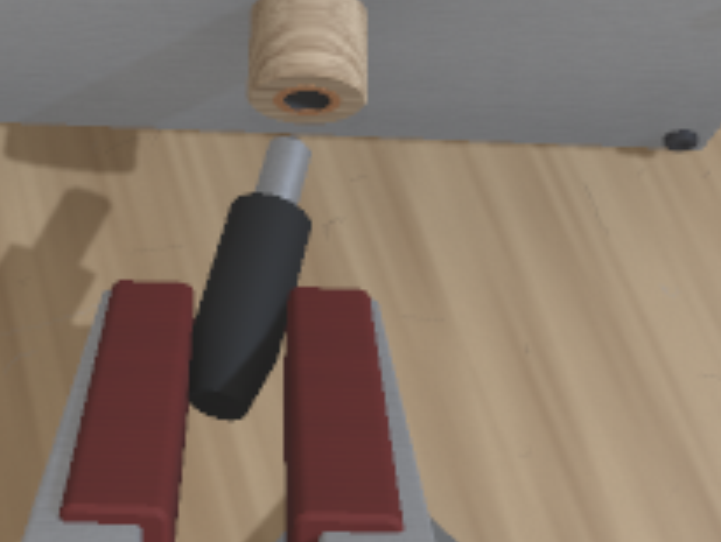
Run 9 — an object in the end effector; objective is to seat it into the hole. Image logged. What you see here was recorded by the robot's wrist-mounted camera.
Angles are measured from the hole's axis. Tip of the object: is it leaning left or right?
Right.
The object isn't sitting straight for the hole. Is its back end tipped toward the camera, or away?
Toward
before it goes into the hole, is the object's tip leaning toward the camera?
no
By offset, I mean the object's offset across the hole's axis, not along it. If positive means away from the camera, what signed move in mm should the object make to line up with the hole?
-6 mm
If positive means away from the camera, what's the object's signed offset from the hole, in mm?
+6 mm
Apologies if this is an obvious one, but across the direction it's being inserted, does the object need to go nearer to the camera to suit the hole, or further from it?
nearer
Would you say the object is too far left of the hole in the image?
Yes
